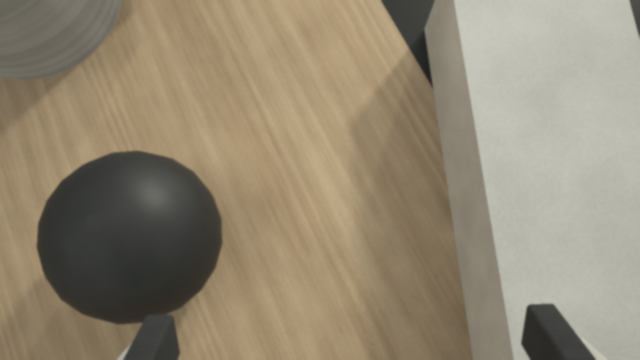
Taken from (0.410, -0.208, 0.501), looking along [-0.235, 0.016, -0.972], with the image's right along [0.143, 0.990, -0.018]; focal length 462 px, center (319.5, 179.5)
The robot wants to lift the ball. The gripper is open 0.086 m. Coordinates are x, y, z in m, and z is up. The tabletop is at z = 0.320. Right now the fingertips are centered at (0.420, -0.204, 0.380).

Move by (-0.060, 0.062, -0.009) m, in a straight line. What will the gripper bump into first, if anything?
Nothing
